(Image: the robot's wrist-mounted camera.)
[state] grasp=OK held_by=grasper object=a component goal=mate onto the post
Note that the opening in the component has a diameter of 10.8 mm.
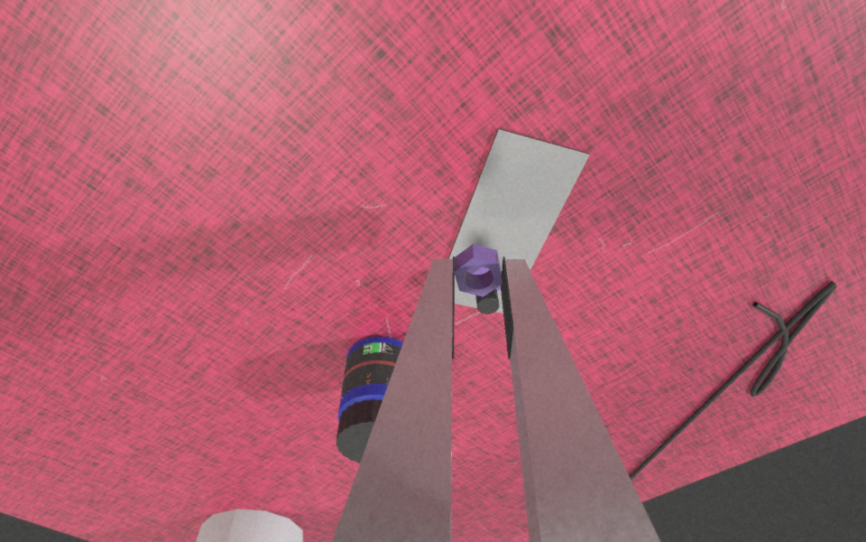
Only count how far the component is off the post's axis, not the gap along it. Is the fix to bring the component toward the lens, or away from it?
Away from the lens, 33.8 mm.
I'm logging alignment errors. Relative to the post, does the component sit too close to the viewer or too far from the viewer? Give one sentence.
It sits too close to the viewer.
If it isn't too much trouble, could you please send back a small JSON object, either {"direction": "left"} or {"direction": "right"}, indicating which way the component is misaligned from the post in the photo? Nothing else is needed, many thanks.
{"direction": "left"}
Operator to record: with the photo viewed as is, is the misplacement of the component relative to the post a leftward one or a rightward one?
Leftward
